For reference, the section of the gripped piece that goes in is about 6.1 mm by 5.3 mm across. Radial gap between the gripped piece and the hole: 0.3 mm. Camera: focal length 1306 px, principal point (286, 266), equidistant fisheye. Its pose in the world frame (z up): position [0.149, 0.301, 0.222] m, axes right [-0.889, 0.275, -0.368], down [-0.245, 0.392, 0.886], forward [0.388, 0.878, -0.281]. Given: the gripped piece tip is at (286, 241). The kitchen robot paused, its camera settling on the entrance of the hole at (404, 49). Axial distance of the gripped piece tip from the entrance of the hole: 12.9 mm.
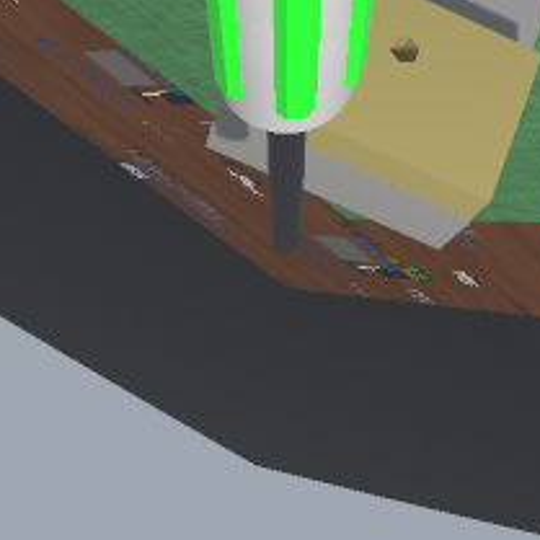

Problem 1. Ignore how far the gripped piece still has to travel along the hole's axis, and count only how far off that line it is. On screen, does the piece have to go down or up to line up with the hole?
Up
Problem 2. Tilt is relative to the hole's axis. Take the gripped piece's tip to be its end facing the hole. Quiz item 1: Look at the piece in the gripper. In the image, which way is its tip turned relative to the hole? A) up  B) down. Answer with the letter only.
B
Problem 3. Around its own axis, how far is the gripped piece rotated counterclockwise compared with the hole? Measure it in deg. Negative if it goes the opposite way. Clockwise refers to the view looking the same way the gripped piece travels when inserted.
22
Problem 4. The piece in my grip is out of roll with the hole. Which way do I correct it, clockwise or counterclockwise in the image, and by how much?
Clockwise, by 22°.
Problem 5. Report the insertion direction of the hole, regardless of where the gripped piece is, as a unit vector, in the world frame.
[0.47, 0.88, 0.00]
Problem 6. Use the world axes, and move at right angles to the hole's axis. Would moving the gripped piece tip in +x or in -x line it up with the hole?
-x
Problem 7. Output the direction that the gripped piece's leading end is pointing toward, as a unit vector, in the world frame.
[0.30, 0.95, -0.01]
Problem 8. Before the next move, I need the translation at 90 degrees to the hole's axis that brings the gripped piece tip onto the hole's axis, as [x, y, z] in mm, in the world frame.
[-7.7, 4.0, -55.6]
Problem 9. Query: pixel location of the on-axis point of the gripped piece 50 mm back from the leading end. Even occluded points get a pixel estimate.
(286, 142)
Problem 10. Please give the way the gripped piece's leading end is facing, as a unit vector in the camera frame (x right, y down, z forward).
[0.00, 0.30, 0.96]
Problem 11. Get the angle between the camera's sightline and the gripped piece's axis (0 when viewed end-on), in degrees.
18°
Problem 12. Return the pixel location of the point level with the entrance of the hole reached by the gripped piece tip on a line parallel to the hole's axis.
(275, 257)
